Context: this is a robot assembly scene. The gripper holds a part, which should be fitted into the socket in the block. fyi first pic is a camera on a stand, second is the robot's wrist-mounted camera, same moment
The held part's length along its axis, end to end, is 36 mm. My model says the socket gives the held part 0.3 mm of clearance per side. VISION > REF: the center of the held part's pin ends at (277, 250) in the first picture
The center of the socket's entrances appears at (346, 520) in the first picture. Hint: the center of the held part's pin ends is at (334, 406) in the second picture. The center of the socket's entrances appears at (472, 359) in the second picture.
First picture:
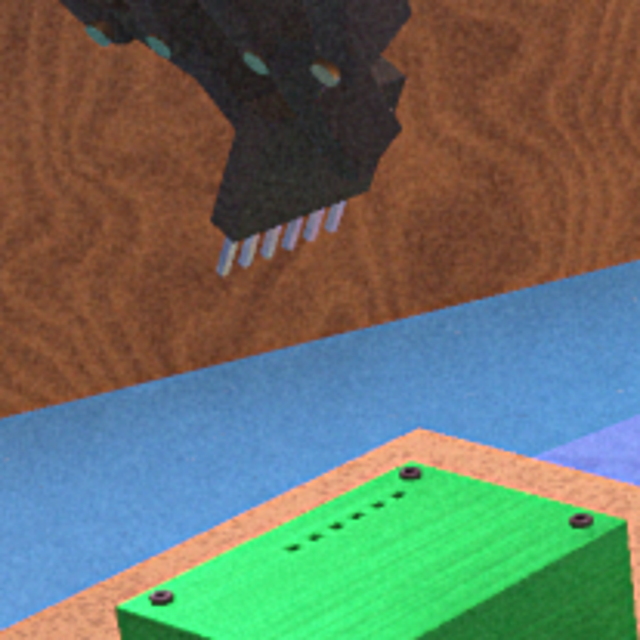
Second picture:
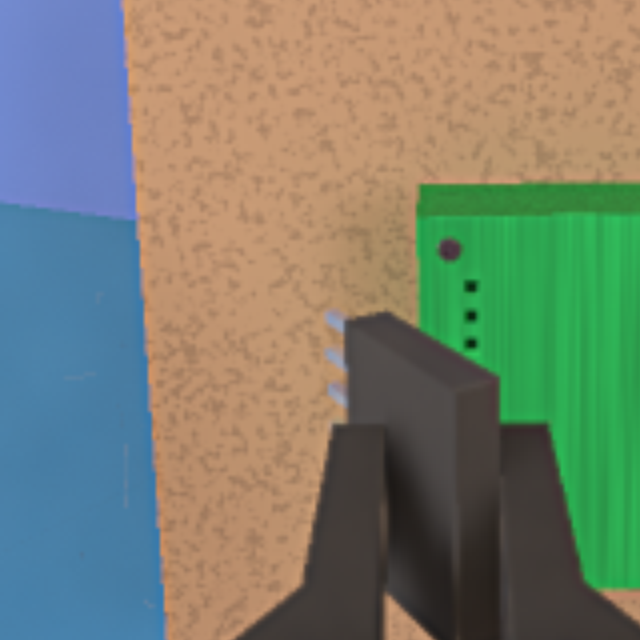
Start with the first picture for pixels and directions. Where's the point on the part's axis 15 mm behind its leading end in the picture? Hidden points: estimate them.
(297, 184)
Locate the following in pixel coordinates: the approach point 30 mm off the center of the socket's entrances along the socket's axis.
(322, 357)
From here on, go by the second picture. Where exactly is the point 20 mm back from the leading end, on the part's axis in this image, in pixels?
(407, 465)
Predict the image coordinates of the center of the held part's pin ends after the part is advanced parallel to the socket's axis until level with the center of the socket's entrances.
(355, 301)
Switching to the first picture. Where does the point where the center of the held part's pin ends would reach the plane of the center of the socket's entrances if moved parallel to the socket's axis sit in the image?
(311, 476)
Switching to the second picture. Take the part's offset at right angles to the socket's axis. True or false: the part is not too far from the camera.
True
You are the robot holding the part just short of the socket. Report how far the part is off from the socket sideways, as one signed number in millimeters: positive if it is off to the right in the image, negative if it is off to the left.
-20.4 mm
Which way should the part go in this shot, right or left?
It should go right.
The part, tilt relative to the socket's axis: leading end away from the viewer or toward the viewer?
Away
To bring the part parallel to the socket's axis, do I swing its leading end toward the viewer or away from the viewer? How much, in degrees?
Toward, 2°
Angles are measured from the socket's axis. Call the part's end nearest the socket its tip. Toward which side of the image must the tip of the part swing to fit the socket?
Right
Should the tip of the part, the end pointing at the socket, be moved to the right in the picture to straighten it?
Yes
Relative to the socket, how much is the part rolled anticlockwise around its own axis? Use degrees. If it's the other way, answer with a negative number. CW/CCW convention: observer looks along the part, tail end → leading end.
0
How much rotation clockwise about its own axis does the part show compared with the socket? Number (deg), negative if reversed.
0
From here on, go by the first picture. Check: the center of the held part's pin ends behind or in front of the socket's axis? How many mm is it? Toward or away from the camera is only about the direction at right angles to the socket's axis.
Behind, 21.9 mm
